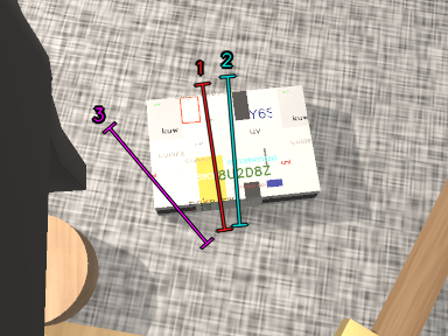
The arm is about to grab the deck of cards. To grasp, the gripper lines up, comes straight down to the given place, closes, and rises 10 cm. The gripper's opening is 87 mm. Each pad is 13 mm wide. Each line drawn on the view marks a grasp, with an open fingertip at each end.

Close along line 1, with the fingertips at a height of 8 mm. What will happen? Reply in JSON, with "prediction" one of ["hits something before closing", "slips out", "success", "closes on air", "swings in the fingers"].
{"prediction": "success"}
